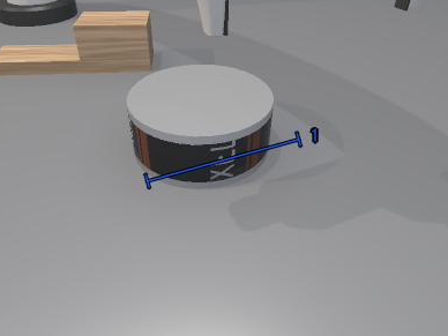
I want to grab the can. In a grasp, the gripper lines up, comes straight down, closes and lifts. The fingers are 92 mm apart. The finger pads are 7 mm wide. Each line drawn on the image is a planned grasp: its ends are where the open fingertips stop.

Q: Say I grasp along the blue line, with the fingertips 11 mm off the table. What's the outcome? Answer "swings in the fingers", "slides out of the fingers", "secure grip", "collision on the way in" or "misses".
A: slides out of the fingers
